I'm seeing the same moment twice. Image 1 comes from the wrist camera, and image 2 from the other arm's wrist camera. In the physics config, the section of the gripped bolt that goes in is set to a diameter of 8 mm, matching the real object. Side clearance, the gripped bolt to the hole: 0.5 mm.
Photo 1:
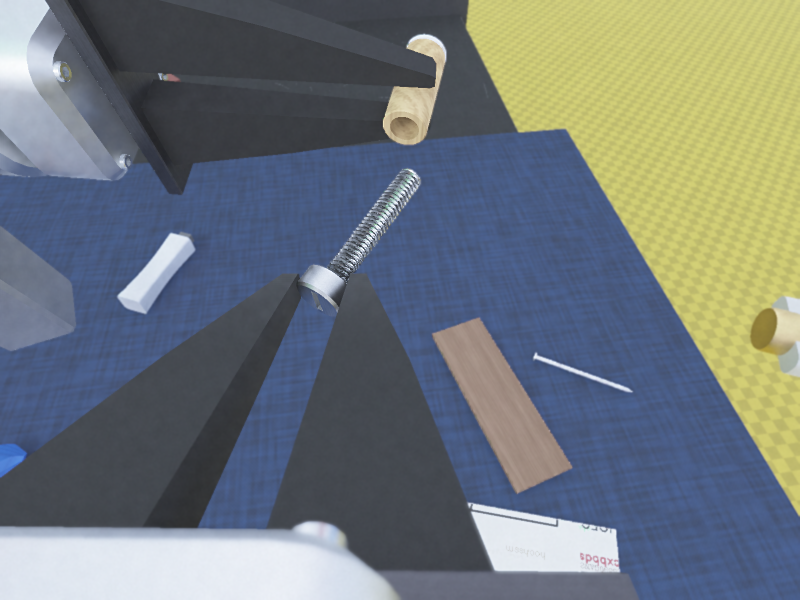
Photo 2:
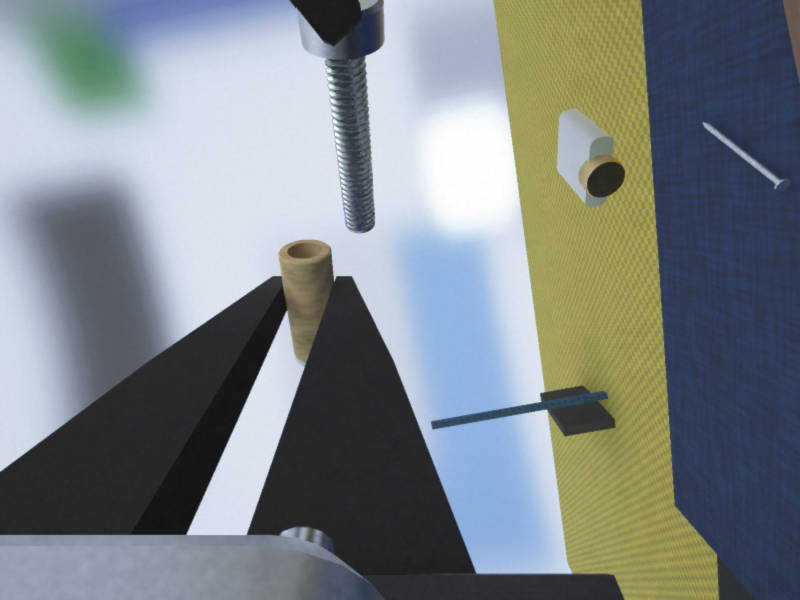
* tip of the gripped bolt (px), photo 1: (410, 177)
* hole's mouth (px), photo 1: (404, 128)
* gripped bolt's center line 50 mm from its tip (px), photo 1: (321, 295)
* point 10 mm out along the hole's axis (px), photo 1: (397, 153)
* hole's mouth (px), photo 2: (304, 250)
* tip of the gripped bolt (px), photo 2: (360, 223)
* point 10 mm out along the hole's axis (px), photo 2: (300, 214)
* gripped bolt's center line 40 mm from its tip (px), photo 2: (346, 69)
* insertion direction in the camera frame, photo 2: [0.00, 0.83, 0.55]
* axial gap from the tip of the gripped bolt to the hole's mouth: 0.0057 m
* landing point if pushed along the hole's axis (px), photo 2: (361, 243)
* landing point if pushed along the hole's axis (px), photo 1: (414, 164)
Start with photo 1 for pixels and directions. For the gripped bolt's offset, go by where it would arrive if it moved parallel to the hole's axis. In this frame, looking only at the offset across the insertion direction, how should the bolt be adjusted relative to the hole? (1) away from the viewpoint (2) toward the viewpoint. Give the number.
2
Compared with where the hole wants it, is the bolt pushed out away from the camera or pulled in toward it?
Pushed out
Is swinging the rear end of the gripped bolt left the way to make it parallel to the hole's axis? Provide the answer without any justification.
no
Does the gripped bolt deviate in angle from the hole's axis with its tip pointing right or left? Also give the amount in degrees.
right, 18 degrees
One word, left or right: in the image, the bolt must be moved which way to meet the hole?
left
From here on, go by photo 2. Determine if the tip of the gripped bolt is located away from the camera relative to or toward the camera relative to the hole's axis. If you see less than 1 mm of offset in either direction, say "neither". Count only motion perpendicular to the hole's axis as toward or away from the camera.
away
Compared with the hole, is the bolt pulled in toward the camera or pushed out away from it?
Pushed out
